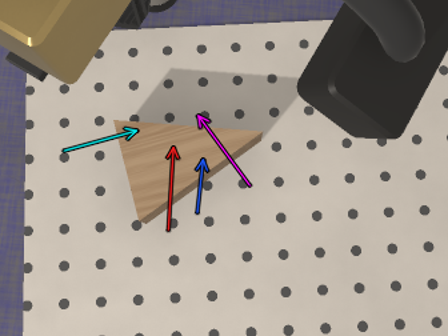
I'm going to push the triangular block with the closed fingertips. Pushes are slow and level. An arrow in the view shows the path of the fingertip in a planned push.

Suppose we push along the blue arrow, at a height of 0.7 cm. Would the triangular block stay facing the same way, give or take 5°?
No
